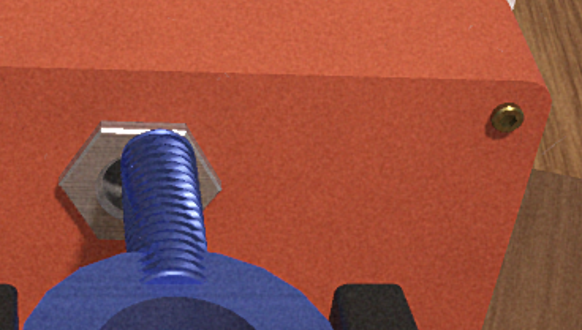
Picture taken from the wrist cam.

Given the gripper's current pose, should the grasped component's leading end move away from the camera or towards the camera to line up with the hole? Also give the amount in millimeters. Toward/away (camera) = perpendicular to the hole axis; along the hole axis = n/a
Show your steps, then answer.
Tip at [157, 156], hole at [139, 188]
Gap along the axis ≈ 6.2 mm
Pushed straight in, it lands at [157, 129]
Its miss has a component of 59.3 px towards the camera
Scale that way ≈ 5.83 px/mm
Offset = 59.3 / 5.83 = 10.2 mm
Answer: 10.2 mm away
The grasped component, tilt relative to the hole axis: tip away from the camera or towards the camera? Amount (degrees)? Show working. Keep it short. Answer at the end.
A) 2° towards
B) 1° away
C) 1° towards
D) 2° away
If it were straight, the grasped component would be seen about 37° from end-on
It's seen about 39° from end-on
Its back end leans 39 - 37 = 2° away from the camera, so its tip points towards the camera
Answer: A
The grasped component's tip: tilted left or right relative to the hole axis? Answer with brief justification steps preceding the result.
Tip at [157, 156]
30 mm back along its center line: [173, 324]
If it were straight, that would be at [160, 318]
The difference has a component of 12.8 px right
At about 8.95 px/mm, that's 12.8 / 8.95 = 1.4 mm
Its back end leans asin(1.4 / 30) = 3° that way, so its tip points left
Answer: left
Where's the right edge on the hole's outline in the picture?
[177, 188]
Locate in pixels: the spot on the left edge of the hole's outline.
[102, 189]
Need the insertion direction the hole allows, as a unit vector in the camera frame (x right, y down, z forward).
[0.05, -0.64, 0.76]
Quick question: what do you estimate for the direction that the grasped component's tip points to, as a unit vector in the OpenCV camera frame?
[0.00, -0.67, 0.74]
